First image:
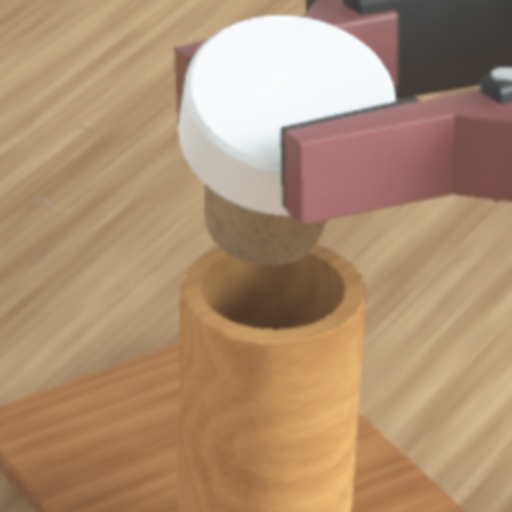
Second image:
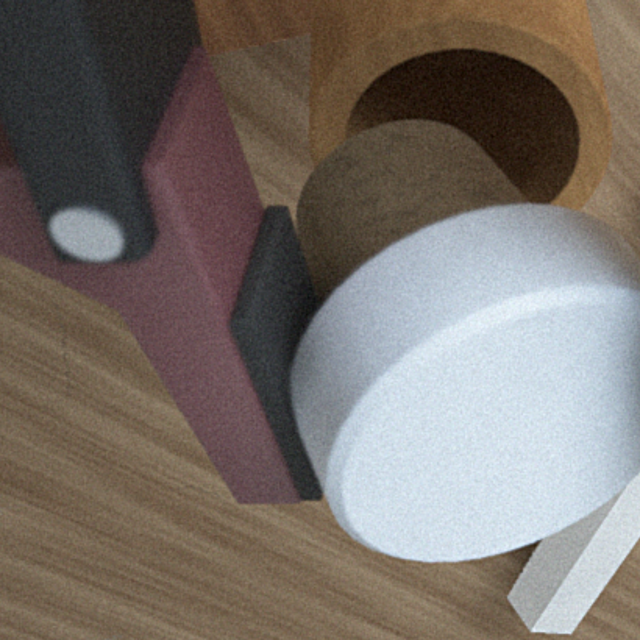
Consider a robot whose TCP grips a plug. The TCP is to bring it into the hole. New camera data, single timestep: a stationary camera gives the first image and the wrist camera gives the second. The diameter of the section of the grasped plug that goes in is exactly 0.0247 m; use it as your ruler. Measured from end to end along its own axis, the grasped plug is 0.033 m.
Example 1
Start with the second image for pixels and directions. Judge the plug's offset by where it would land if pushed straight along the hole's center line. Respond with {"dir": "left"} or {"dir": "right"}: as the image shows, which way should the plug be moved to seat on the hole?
{"dir": "right"}

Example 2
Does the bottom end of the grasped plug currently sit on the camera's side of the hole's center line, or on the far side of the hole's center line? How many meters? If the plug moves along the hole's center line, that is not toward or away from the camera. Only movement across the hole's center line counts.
0.0005 m to the camera's side

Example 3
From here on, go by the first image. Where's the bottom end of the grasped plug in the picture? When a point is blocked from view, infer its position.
x=263, y=219

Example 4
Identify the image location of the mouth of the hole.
x=273, y=287

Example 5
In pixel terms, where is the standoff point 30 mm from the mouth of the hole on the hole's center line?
x=279, y=140

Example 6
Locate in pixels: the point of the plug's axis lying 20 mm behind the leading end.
x=279, y=143

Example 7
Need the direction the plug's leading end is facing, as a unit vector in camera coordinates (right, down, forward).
[-0.04, 0.54, 0.84]

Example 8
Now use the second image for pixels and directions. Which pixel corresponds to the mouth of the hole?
x=464, y=148

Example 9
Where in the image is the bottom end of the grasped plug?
x=397, y=205

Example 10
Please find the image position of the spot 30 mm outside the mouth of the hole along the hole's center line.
x=485, y=354

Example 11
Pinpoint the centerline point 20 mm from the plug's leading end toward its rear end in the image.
x=469, y=339

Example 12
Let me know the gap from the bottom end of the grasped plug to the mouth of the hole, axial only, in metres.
0.0094

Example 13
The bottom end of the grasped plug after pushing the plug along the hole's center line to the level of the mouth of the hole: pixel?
x=394, y=146

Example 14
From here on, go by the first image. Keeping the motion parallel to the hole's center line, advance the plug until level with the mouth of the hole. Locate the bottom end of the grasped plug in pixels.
x=261, y=264
